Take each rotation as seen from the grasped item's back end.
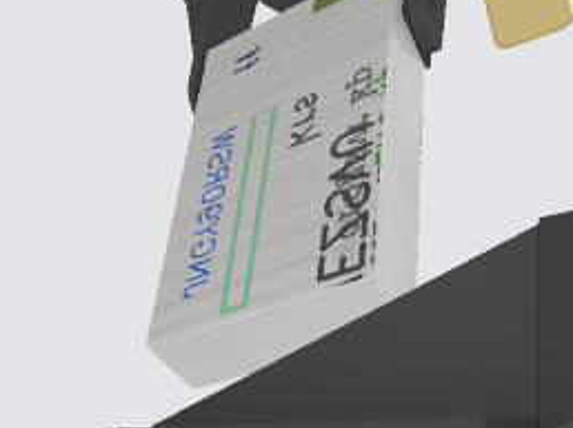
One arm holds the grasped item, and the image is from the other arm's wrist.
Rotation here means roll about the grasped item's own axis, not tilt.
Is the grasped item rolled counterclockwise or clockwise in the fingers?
Clockwise
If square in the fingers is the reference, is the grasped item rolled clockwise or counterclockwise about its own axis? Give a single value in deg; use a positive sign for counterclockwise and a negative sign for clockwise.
-4
